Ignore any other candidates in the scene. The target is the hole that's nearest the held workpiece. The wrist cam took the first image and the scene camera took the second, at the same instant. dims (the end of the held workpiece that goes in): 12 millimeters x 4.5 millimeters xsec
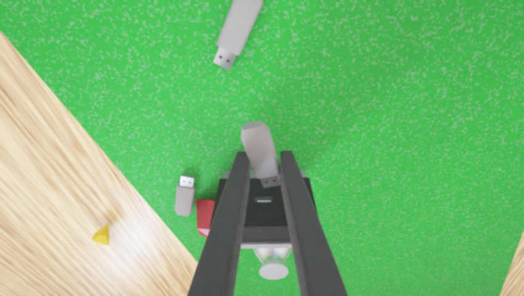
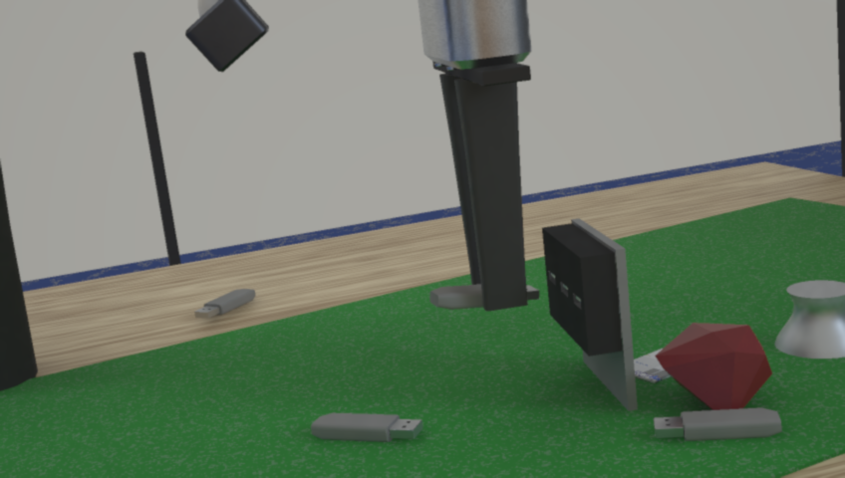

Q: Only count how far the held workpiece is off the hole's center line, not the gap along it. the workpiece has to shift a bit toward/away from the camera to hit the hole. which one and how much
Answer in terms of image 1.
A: toward, 0.9 mm

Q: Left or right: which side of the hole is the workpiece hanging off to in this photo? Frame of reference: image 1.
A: right

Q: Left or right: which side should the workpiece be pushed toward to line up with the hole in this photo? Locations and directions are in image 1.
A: left

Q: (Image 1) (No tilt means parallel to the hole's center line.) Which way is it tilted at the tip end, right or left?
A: right

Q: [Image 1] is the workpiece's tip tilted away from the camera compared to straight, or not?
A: yes

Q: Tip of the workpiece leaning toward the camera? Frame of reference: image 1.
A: No

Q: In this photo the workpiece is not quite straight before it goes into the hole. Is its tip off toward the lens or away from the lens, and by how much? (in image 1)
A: Away from the lens, 8°
